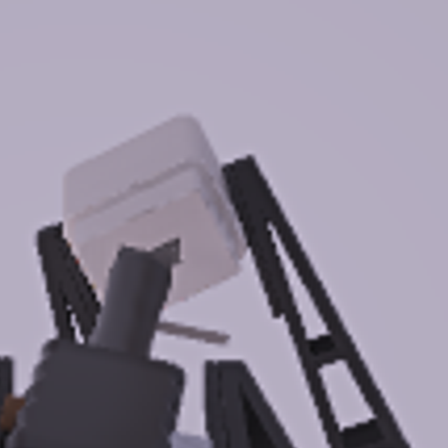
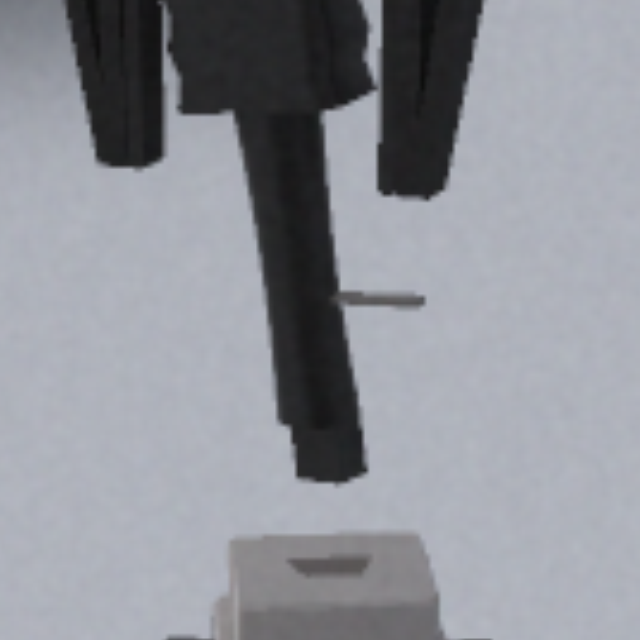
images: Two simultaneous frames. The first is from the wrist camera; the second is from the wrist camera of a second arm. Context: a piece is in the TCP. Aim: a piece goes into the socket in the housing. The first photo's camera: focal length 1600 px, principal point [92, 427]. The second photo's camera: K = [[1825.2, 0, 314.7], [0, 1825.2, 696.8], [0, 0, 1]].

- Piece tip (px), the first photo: [145, 259]
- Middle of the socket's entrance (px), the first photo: [157, 260]
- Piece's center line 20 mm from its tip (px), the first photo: [125, 330]
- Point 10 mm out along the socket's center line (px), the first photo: [161, 293]
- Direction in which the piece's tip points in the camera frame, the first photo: [0.15, -0.49, 0.86]
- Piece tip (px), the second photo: [327, 476]
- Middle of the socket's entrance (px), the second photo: [331, 566]
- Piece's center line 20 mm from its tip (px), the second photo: [298, 260]
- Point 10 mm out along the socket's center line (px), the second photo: [333, 467]
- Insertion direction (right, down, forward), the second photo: [-0.01, 0.84, 0.54]
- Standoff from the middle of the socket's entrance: 7.2 mm
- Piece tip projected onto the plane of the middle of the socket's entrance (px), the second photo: [325, 546]
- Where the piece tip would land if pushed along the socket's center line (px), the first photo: [143, 236]
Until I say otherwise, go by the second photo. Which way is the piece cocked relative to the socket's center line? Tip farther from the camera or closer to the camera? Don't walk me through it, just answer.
Closer
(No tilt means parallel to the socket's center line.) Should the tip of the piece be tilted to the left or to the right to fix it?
The tip should be tilted to the left.
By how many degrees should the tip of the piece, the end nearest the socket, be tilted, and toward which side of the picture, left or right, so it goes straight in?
8° to the left
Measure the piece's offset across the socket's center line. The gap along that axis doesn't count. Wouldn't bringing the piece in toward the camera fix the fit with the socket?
Yes
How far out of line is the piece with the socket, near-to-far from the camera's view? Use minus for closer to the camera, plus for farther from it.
+3.8 mm
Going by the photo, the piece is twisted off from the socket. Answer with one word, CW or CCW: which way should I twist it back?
CCW
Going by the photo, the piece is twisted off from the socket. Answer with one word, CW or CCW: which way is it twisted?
CW
